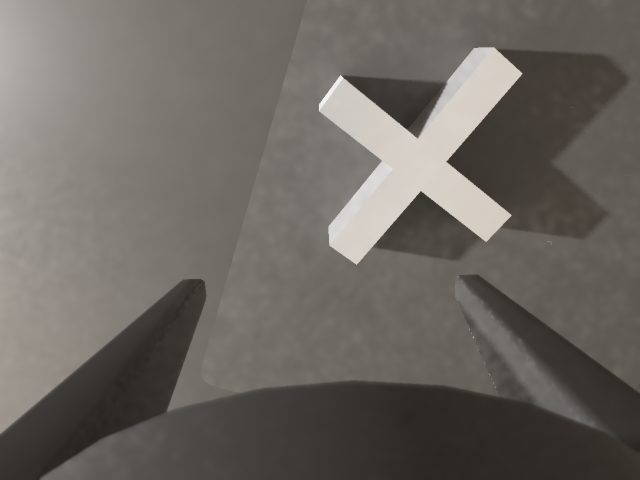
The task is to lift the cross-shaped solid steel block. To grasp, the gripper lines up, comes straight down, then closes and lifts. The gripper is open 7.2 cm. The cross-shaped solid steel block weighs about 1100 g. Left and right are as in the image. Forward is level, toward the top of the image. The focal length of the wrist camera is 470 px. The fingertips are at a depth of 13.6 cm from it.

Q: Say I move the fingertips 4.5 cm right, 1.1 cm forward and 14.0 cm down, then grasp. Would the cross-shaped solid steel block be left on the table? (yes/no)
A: no
